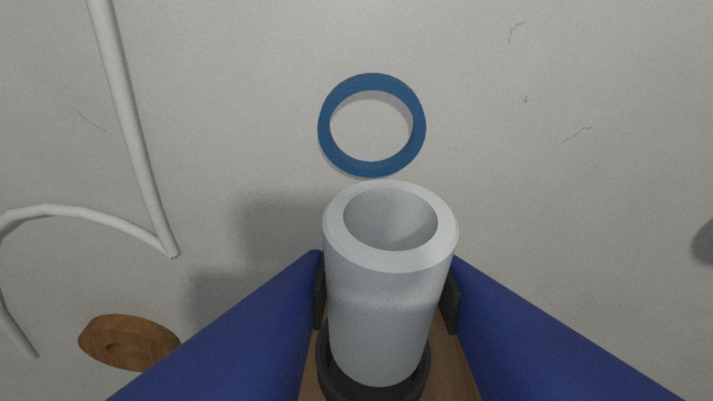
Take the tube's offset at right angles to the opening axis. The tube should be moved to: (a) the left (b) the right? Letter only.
a
